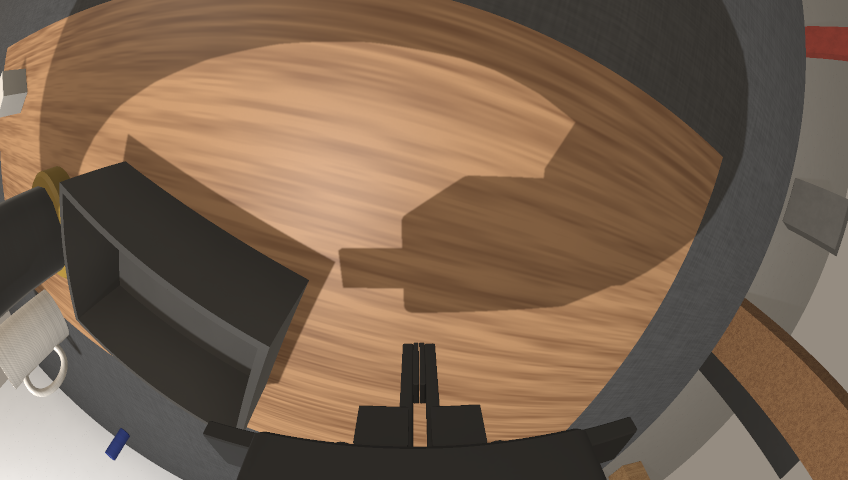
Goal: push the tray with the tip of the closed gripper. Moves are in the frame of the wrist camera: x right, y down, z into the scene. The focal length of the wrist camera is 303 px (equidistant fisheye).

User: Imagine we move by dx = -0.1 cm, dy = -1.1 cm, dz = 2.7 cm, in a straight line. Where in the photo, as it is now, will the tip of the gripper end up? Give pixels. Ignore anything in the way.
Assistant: [418, 309]

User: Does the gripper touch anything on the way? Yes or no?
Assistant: No
